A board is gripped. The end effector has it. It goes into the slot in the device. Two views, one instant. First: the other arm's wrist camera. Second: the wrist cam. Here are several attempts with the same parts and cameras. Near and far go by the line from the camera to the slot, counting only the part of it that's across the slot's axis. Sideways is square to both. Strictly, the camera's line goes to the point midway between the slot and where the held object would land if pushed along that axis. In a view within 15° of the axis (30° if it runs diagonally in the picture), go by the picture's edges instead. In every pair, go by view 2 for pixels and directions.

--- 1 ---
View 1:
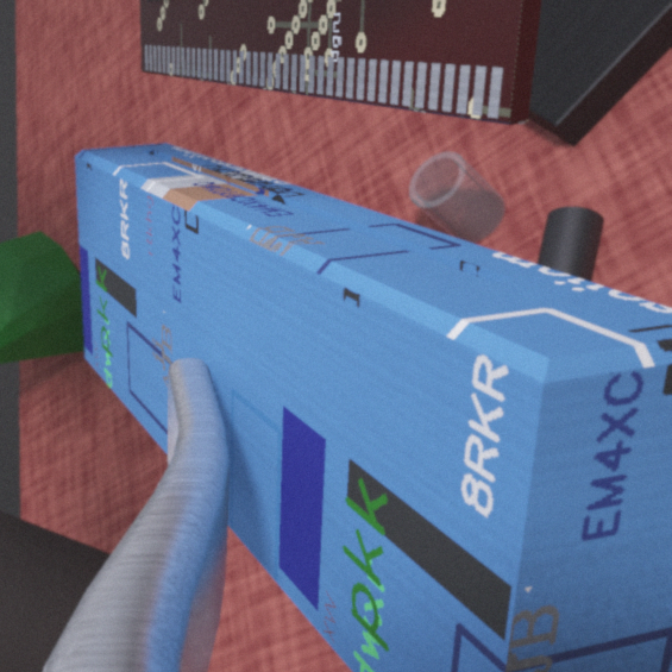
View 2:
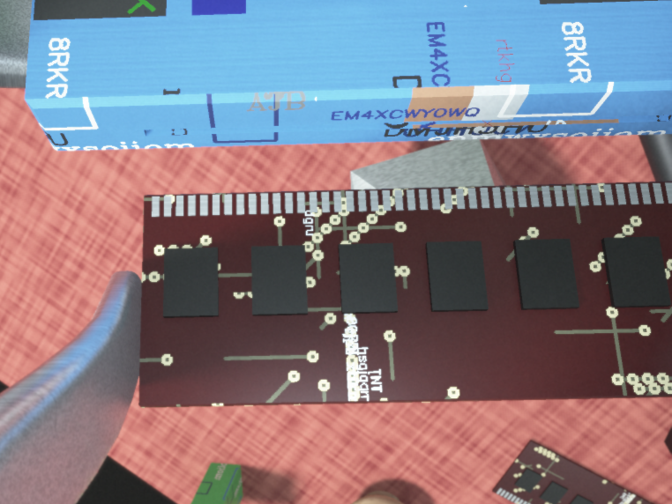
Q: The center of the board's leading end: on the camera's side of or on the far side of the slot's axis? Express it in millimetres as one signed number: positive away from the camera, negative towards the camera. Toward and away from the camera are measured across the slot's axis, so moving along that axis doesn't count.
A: 0.0
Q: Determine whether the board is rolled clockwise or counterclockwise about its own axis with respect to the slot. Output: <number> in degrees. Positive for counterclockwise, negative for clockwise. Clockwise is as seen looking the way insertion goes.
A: 0
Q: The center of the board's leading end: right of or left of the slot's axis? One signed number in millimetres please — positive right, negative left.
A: 0.0
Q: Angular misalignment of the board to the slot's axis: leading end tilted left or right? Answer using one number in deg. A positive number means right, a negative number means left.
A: 0
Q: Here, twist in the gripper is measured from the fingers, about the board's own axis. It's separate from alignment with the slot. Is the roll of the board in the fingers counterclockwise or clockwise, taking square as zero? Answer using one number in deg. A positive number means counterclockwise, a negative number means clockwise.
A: 0

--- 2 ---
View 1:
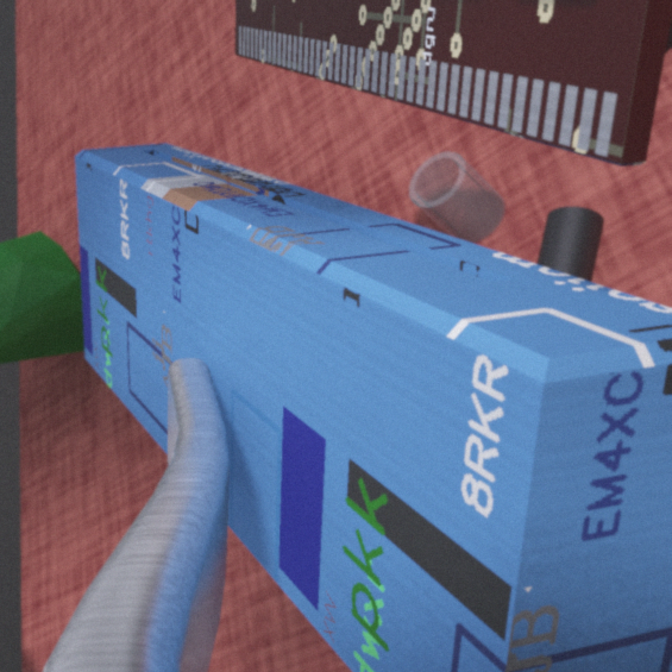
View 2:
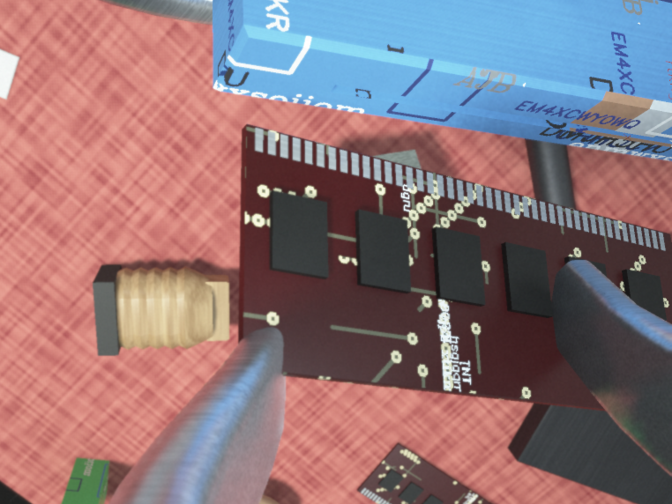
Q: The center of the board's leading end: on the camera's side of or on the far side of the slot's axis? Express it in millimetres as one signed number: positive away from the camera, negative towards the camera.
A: -9.4
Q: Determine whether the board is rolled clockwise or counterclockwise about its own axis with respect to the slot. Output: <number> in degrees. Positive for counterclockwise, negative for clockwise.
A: -8
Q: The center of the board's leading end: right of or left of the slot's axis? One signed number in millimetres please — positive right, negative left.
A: -14.1
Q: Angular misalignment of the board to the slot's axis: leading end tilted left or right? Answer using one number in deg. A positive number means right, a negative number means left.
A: 1
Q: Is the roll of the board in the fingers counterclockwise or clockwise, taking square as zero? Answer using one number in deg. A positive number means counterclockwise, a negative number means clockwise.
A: -27

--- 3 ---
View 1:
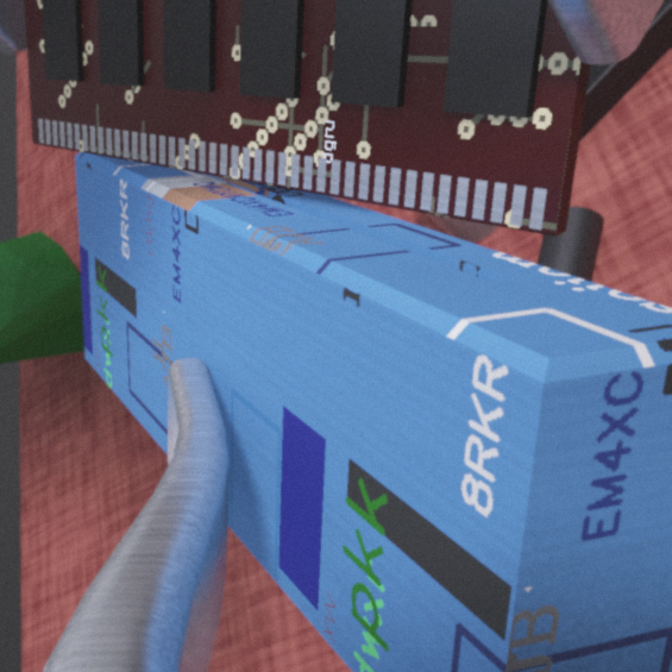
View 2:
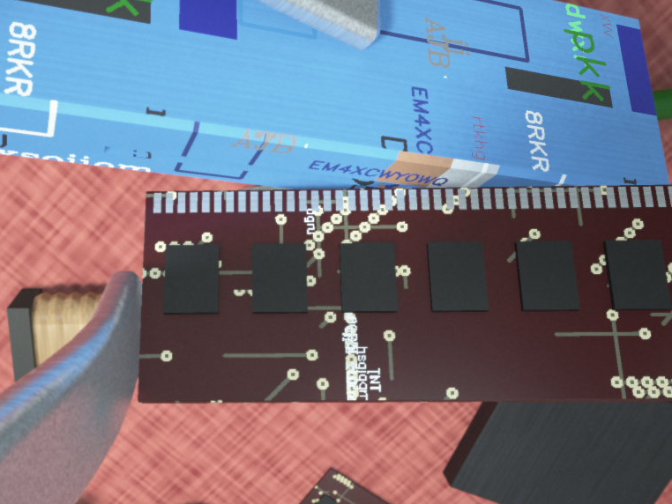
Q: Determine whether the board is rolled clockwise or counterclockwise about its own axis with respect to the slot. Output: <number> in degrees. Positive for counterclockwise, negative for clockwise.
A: 19
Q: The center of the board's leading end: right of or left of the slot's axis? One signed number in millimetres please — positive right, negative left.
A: 6.3
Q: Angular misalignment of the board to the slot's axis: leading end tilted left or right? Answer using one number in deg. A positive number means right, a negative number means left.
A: 1
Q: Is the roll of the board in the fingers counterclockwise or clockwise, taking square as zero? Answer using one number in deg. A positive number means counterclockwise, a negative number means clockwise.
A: 0
